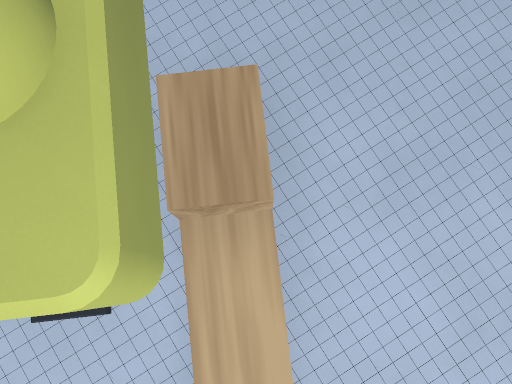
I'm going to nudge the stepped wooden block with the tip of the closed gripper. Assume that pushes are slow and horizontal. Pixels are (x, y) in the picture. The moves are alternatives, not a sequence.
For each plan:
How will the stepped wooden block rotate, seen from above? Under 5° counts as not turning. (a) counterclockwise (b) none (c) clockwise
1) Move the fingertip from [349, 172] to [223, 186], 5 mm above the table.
b
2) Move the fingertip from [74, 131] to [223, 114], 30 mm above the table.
c
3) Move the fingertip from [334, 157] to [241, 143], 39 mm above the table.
a
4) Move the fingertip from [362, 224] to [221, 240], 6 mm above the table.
c
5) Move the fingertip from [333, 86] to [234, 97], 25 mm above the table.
a
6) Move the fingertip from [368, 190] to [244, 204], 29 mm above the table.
c
